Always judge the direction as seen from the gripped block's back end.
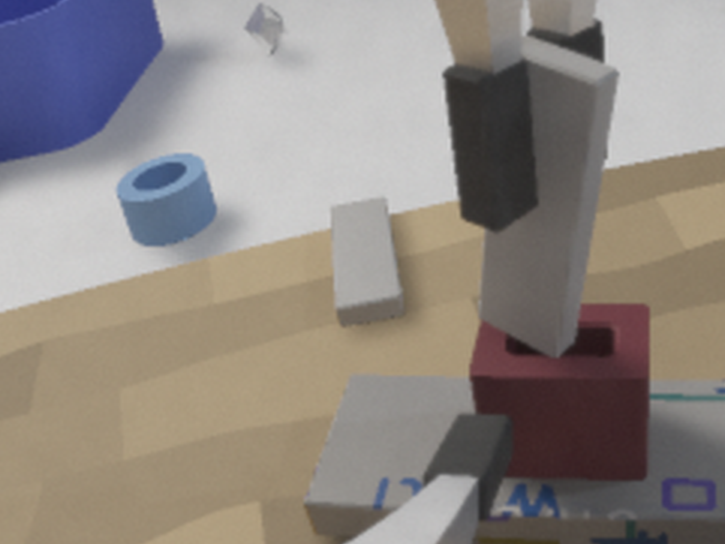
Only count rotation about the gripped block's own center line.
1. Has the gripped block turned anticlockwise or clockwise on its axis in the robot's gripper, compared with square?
anticlockwise
